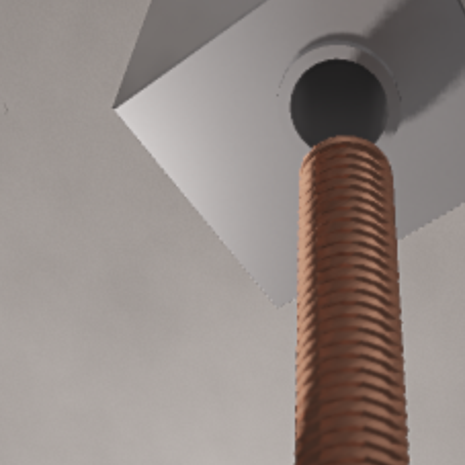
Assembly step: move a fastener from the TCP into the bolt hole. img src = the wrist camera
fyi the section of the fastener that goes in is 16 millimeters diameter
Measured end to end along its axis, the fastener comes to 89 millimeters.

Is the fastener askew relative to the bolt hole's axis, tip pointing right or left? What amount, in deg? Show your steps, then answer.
Tip at (346, 176)
50 mm back along its center line: (351, 400)
If it were straight, that would be at (342, 361)
The difference has a component of 9.8 px right
At about 7.28 px/mm, that's 9.8 / 7.28 = 1.3 mm
Its tail end leans asin(1.3 / 50) = 1° that way, so its tip points left
Answer: Left, 1 deg
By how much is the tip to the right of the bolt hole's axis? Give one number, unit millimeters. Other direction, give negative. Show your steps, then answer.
Tip at (346, 176), bolt hole at (339, 110)
Gap along the axis ≈ 12.7 mm
Pushed straight in, it lands at (347, 140)
Its miss has a component of 9.1 px right
Scale that way ≈ 5.77 px/mm
Offset = 9.1 / 5.77 = 1.6 mm
Answer: 1.6
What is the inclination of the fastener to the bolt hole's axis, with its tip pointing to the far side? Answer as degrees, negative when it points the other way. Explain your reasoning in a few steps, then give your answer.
If it were straight, the fastener would be seen about 27° from end-on
It's seen about 36° from end-on
Its tail end leans 36 - 27 = 9° to the far side, so its tip points to the near side
Answer: -9
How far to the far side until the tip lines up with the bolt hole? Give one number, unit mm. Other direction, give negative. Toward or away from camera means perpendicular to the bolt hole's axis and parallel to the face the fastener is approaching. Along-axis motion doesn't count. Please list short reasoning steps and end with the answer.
Tip at (346, 176), bolt hole at (339, 110)
Gap along the axis ≈ 12.7 mm
Pushed straight in, it lands at (347, 140)
Its miss has a component of 29.3 px to the far side
Scale that way ≈ 5.76 px/mm
Offset = 29.3 / 5.76 = 5.1 mm
Answer: -5.1
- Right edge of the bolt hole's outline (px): (388, 113)
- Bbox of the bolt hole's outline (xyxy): [290, 59, 387, 157]
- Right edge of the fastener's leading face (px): (389, 177)
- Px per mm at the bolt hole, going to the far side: 5.9
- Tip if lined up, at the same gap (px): (338, 145)
